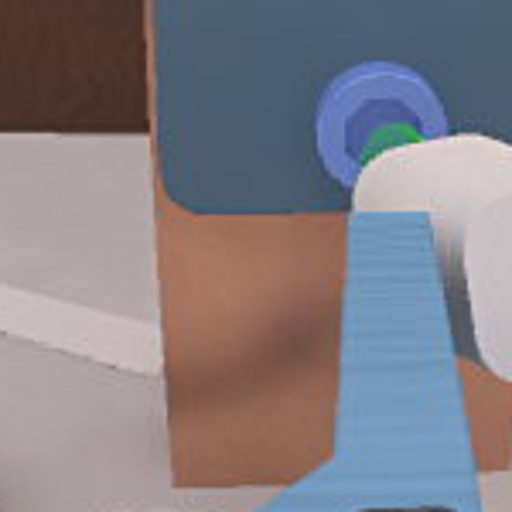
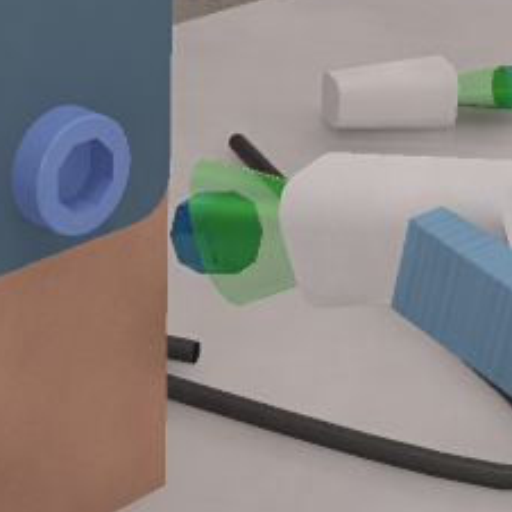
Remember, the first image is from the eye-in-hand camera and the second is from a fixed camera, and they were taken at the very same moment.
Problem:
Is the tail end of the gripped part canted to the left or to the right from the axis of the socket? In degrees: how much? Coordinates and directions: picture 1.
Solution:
10° right
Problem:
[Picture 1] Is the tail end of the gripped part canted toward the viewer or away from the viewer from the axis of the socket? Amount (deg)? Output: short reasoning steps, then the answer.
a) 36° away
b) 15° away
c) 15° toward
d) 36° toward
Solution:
Tip at (395, 209)
50 mm back along its center line: (495, 254)
If it were straight, that would be at (459, 391)
The difference has a component of 103.7 px toward the viewer
At about 7.78 px/mm, that's 103.7 / 7.78 = 13.3 mm
Its tail end leans asin(13.3 / 50) = 15° that way, so its tip points away from the viewer
So: c
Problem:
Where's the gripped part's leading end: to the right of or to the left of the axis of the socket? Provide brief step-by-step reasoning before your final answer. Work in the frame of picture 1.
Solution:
Tip at (395, 209), socket at (382, 135)
Gap along the axis ≈ 30.3 mm
Pushed straight in, it lands at (371, 140)
Its miss has a component of 12.4 px to the left
Scale that way ≈ 5.68 px/mm
Offset = 12.4 / 5.68 = 2.2 mm
So: left
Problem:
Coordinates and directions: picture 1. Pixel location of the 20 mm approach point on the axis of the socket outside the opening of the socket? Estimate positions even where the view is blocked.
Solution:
(398, 177)
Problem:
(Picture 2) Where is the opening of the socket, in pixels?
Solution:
(85, 176)
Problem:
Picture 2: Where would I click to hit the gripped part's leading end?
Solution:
(196, 233)
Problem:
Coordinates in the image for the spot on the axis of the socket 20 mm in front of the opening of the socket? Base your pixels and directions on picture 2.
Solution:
(162, 208)
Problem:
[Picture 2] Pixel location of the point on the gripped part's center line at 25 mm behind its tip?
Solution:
(308, 231)
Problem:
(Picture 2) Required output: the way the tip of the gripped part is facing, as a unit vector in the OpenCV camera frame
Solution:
[-0.76, 0.00, 0.65]
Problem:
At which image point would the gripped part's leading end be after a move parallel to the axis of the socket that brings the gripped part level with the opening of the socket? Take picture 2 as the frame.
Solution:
(77, 183)
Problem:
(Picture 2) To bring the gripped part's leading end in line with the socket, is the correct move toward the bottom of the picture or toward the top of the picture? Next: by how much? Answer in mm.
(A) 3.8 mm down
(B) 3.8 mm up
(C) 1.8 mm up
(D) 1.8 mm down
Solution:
C
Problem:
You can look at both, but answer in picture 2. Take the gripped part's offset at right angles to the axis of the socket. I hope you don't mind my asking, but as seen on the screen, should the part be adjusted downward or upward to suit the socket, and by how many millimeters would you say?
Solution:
Upward, 1.8 mm
